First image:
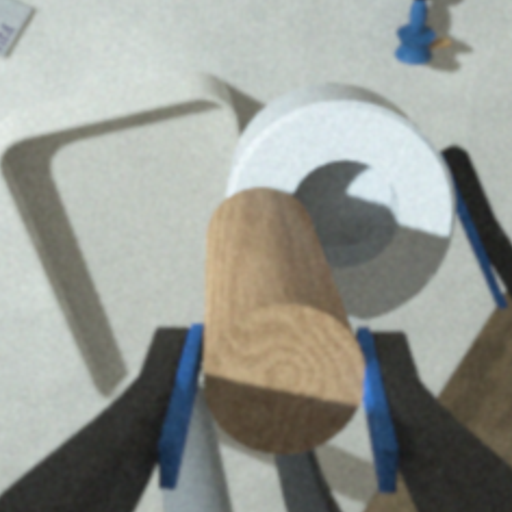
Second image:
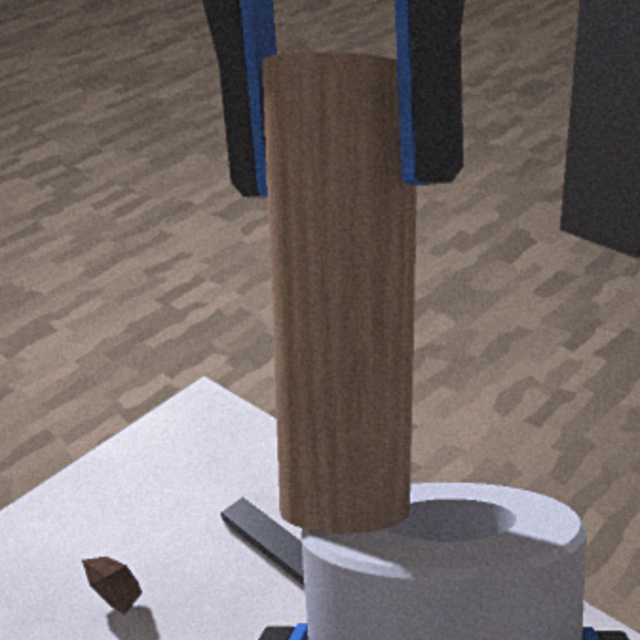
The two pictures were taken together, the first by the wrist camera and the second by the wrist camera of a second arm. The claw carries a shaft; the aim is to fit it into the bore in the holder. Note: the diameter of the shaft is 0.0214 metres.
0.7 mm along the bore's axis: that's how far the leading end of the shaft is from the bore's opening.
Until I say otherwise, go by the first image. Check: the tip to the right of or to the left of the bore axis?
Left

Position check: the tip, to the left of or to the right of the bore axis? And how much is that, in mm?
17.1 mm left

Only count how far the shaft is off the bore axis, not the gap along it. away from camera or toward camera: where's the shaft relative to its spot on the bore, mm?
away from camera, 2.3 mm

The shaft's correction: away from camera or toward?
Toward the camera.

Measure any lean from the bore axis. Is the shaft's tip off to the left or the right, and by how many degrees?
The left, 3°

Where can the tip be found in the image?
[260, 239]

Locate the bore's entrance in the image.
[344, 214]

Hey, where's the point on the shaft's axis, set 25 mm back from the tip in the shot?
[267, 280]

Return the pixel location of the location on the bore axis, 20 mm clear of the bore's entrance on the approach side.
[353, 243]

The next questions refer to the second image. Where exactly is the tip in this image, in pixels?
[345, 510]

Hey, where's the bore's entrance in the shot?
[448, 518]

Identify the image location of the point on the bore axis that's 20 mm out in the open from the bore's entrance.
[447, 395]

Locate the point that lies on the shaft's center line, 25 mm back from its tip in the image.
[344, 358]

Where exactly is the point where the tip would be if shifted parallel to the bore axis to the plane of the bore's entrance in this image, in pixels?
[345, 514]

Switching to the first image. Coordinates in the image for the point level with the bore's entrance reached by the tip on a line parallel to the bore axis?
[260, 238]

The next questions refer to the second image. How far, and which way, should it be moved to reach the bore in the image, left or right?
16.8 mm right

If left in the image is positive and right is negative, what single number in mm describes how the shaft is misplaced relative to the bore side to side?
+16.8 mm

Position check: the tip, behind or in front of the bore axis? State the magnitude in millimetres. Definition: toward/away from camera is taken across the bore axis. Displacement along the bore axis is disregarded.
3.7 mm behind

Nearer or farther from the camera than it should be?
farther
